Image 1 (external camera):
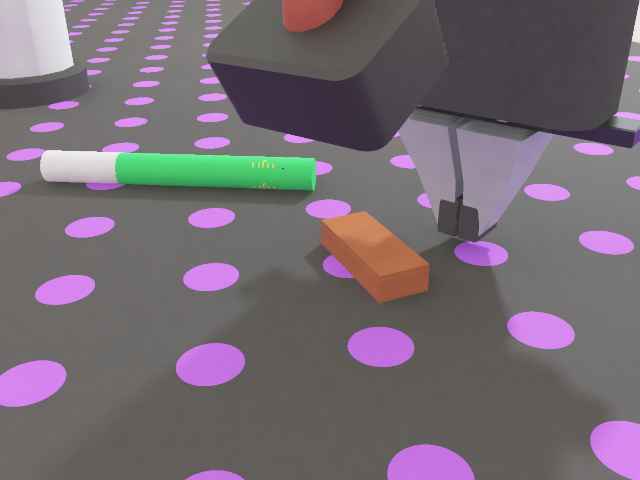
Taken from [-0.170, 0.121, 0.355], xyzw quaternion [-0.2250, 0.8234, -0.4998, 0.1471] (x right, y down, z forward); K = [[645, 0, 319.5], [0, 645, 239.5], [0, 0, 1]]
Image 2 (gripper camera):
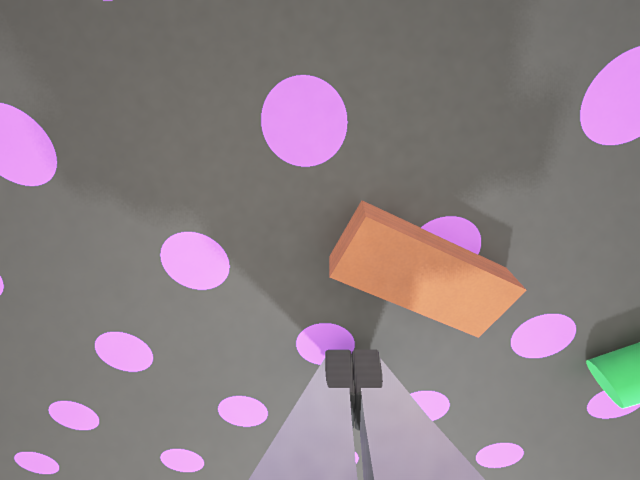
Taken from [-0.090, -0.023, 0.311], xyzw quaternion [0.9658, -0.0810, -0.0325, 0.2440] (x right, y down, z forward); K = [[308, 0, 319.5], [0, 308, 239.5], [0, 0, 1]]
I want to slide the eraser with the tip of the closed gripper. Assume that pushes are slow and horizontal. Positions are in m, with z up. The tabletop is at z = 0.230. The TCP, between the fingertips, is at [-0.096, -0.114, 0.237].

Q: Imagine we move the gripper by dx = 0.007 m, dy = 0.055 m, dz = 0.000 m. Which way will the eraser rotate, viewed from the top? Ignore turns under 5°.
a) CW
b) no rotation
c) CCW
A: a
